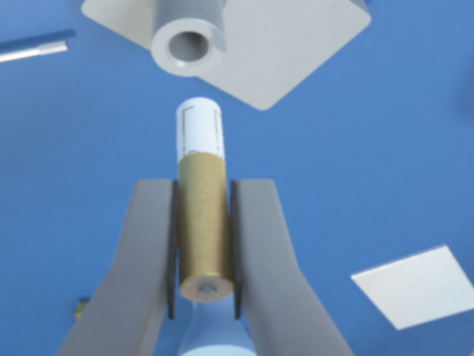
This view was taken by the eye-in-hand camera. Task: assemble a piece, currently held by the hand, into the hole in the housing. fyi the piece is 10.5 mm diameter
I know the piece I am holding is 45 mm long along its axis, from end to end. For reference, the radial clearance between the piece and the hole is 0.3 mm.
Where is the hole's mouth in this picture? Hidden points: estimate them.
x=188, y=49
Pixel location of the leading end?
x=198, y=111
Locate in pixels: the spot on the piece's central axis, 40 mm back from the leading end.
x=205, y=268
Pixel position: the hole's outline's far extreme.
x=189, y=64
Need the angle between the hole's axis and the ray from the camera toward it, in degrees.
41 deg
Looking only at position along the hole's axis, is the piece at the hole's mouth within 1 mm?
no
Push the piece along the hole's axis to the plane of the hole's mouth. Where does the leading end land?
x=195, y=50
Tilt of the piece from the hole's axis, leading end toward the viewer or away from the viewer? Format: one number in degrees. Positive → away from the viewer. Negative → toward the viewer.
0
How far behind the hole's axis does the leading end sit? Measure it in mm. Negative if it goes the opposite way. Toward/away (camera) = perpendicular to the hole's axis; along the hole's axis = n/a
0.5
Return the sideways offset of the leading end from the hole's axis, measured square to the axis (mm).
1.9 mm
